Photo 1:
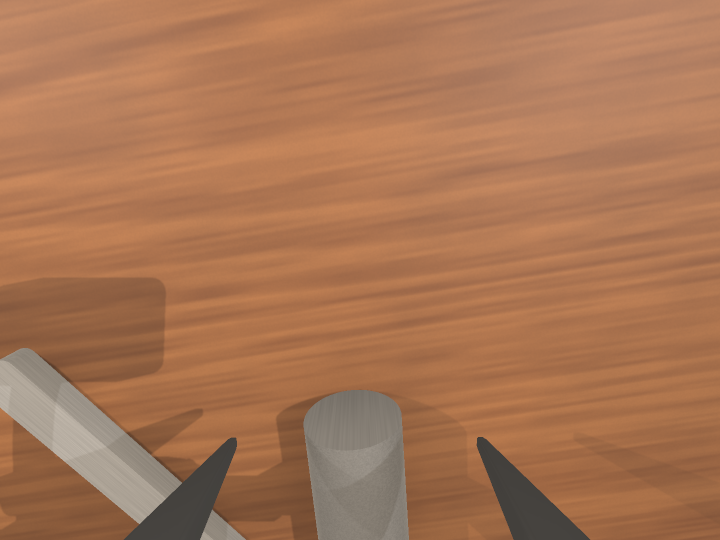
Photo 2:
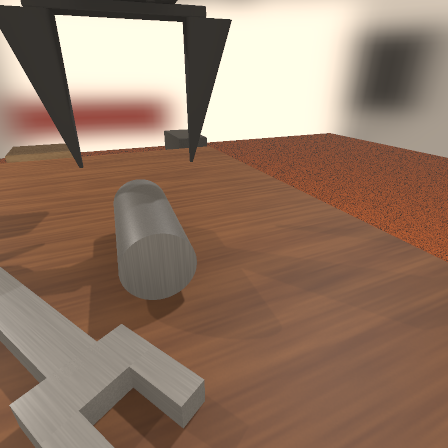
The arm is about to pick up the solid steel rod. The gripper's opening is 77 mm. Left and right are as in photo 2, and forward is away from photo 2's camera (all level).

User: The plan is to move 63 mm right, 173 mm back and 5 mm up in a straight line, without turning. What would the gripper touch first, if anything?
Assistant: Nothing
